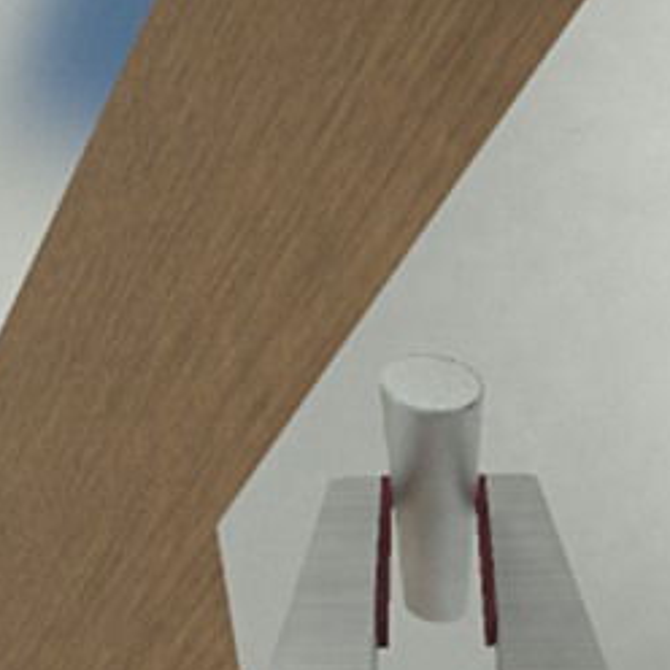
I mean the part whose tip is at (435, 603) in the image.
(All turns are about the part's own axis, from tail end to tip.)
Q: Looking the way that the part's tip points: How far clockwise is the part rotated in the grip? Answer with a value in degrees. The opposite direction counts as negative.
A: 13

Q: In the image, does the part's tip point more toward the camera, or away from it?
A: Away
